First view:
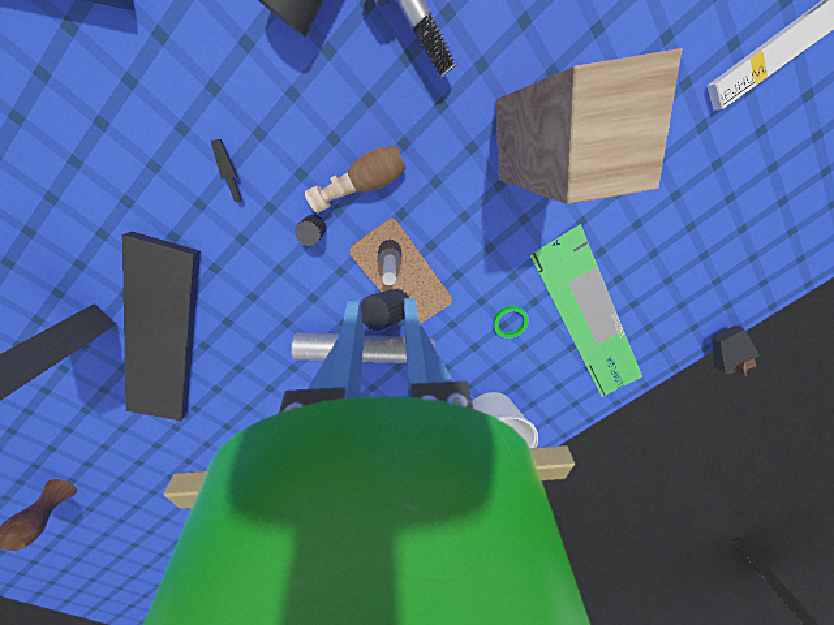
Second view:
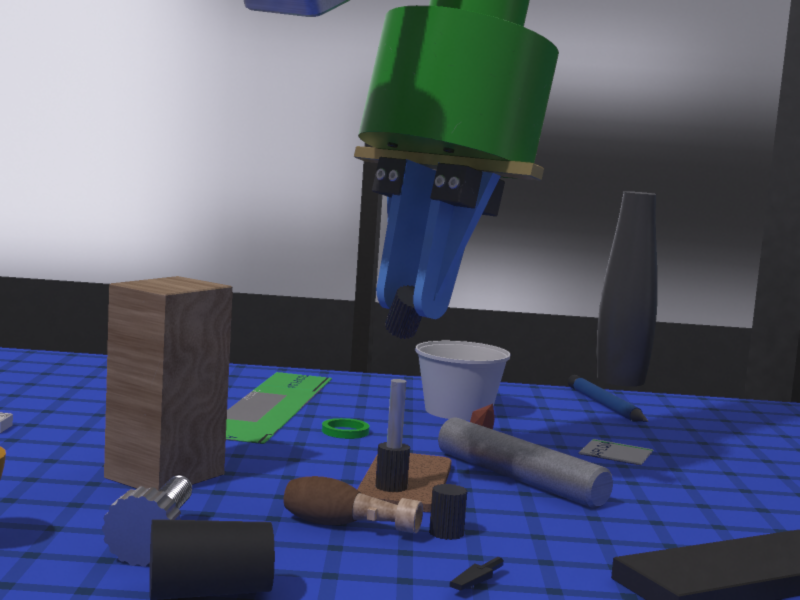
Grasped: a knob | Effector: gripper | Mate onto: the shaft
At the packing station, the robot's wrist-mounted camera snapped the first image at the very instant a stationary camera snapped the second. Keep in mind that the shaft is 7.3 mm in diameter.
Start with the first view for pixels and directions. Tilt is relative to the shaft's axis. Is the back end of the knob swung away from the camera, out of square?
No
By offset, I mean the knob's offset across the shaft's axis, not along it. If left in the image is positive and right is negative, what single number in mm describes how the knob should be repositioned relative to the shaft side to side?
+4 mm
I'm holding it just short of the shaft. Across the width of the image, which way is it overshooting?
To the right.
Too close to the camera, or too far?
Too far.
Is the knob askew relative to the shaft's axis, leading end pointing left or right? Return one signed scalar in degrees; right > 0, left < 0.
31
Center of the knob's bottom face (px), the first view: (397,304)
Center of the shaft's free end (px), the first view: (389,278)
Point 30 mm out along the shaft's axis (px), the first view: (388,303)
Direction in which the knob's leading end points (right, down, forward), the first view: [0.43, -0.19, 0.88]
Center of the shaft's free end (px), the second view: (398,380)
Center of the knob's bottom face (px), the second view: (400,327)
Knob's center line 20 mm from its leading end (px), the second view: (412,296)
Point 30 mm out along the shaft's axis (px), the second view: (403,318)
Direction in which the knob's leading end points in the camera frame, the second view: [-0.27, 0.73, 0.63]
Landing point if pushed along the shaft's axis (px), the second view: (397,378)
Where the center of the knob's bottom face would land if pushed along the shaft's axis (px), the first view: (397,284)
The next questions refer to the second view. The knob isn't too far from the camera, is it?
Yes, it is.
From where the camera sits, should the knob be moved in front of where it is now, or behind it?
in front
